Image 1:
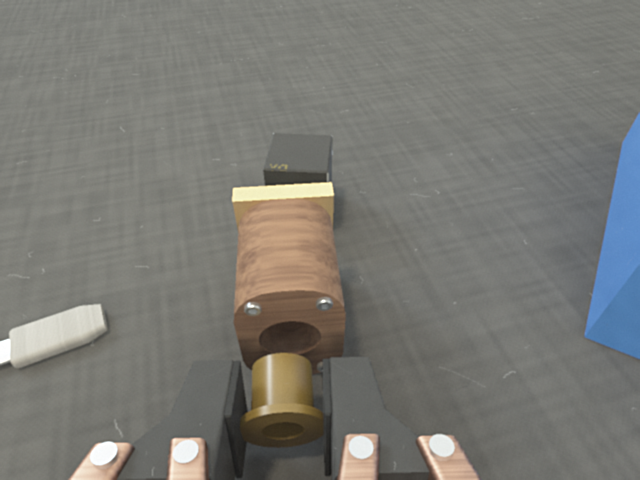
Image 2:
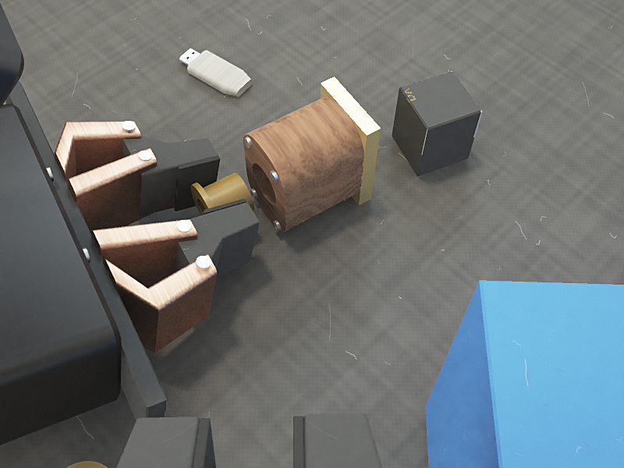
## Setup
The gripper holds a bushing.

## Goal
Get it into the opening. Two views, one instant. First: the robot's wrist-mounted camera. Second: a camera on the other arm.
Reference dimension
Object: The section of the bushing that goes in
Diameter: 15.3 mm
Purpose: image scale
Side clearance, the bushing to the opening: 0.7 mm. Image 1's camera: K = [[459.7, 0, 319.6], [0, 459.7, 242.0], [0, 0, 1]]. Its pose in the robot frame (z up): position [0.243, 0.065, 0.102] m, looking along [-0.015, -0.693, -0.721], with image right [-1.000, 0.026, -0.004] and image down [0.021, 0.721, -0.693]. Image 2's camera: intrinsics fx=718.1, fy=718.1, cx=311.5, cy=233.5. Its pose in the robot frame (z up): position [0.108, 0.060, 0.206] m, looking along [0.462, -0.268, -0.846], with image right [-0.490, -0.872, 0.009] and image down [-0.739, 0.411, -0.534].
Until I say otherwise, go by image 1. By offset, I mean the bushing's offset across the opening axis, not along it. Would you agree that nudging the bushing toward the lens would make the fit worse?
No

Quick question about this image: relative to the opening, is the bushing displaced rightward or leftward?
It's displaced leftward.

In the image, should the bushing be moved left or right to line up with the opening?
Right

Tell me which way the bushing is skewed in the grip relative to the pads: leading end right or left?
left
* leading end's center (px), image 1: (282, 368)
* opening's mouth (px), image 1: (290, 339)
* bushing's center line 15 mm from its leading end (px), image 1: (283, 426)
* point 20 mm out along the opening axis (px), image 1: (293, 411)
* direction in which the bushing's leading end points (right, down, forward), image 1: [-0.07, -0.72, 0.69]
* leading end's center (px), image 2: (243, 191)
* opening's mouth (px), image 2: (264, 184)
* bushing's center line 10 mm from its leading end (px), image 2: (219, 203)
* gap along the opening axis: 7.2 mm
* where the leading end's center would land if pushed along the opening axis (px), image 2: (260, 183)
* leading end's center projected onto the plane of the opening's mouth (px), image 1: (281, 344)

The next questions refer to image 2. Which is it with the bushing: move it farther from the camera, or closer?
Move it closer to the camera, 3.3 mm.
